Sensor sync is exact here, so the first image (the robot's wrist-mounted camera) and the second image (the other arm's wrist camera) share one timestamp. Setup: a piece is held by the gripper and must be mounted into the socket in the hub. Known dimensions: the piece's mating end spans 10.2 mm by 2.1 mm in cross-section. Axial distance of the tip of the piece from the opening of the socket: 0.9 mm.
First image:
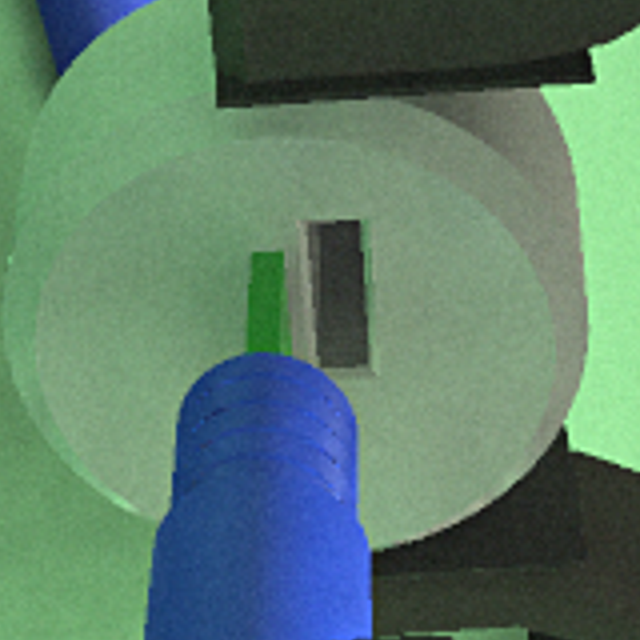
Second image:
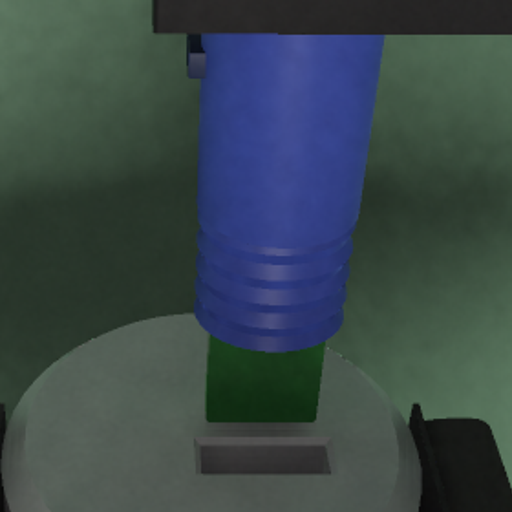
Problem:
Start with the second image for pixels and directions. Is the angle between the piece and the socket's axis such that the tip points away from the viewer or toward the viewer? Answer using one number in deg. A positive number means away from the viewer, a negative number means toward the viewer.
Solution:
0
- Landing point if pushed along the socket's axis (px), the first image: (274, 305)
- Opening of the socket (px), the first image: (338, 301)
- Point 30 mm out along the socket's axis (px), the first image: (332, 617)
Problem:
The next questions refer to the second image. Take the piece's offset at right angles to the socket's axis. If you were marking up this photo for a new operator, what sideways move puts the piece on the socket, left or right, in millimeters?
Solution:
Right, 0.8 mm
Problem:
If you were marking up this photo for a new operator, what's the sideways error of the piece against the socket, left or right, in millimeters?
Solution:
Left, 0.8 mm
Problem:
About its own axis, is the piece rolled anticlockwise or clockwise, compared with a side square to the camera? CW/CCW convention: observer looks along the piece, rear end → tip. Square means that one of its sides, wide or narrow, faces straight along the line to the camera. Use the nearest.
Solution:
Anticlockwise
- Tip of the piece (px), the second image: (259, 415)
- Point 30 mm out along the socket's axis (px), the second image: (290, 174)
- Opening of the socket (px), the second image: (264, 455)
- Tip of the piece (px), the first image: (273, 313)
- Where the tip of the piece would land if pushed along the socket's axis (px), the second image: (258, 422)
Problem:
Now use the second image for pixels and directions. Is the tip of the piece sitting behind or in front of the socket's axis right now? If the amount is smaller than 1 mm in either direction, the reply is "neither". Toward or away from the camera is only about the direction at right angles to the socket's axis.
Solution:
Behind
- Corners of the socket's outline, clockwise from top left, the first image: (305, 227), (360, 225), (370, 371), (317, 373)
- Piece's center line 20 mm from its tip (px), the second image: (274, 240)
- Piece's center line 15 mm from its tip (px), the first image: (266, 462)
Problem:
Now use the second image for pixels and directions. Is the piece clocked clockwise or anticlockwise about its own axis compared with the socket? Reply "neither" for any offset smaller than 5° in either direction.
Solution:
neither
